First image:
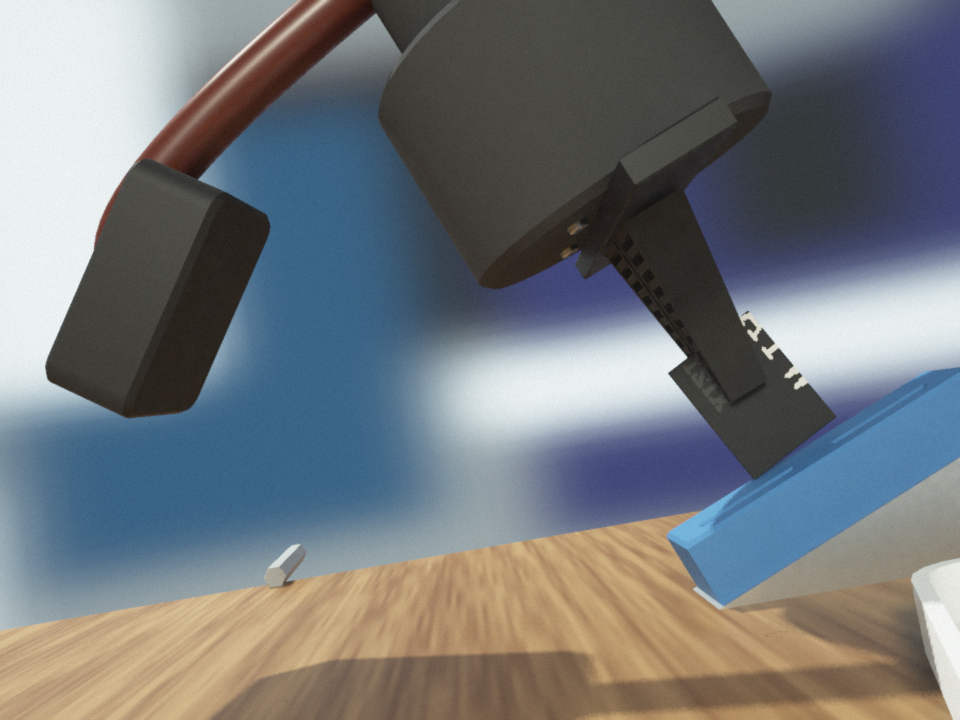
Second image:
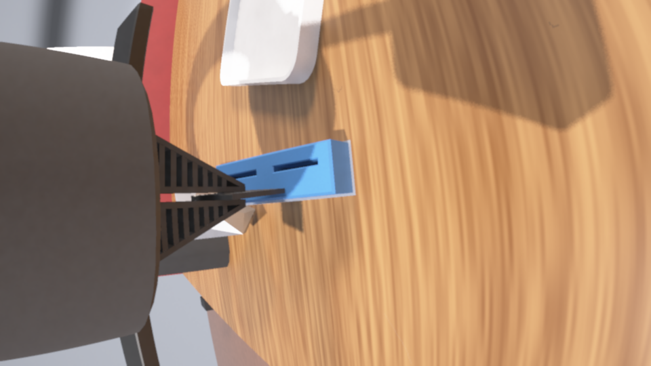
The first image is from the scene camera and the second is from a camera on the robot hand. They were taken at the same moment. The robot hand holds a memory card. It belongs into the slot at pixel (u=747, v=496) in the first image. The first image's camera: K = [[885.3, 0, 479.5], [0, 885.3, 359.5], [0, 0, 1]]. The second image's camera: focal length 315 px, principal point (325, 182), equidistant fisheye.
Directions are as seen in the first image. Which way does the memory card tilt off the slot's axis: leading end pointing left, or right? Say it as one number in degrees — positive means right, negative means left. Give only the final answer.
7

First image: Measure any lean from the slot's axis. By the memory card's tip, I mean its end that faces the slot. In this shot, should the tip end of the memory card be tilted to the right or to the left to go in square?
It should be tilted to the left.

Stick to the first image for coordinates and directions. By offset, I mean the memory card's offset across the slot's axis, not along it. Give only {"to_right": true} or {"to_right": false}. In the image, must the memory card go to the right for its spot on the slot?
{"to_right": false}

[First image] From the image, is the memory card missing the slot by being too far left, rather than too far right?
No

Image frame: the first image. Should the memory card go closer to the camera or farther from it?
Closer

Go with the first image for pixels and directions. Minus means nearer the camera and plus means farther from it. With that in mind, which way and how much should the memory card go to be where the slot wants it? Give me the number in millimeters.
-13.3 mm

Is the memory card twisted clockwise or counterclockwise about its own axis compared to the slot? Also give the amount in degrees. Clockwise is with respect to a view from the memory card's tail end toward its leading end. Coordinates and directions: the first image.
3 degrees clockwise

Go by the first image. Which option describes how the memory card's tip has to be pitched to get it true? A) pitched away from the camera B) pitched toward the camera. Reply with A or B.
A

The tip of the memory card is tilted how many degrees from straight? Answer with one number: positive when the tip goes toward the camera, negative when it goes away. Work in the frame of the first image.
+2°
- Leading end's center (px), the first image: (794, 448)
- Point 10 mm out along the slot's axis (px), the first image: (723, 458)
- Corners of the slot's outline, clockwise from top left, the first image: (700, 524), (791, 467), (794, 468), (702, 525)
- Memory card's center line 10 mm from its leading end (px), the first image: (767, 414)
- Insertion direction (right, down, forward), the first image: [0.52, 0.85, -0.07]
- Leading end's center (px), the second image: (263, 191)
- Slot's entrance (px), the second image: (293, 165)
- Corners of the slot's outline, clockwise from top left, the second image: (272, 166), (316, 158), (317, 164), (273, 172)
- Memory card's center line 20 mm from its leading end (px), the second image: (232, 195)
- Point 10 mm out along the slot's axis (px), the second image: (277, 164)
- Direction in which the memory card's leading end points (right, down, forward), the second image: [0.47, -0.05, 0.88]
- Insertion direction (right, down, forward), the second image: [0.56, 0.00, 0.83]
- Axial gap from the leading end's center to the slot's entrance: 1.5 mm
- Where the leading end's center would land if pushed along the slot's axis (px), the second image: (266, 191)
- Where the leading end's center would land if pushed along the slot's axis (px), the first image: (798, 453)

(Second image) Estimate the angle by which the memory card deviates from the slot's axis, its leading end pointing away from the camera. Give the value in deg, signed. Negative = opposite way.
7

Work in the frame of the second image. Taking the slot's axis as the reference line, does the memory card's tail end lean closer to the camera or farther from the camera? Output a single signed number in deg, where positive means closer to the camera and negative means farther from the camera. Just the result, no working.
7

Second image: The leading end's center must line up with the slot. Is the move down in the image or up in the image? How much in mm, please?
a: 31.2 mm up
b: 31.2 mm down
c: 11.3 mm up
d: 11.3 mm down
c

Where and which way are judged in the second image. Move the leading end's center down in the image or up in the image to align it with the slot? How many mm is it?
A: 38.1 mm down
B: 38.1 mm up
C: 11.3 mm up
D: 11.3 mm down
C
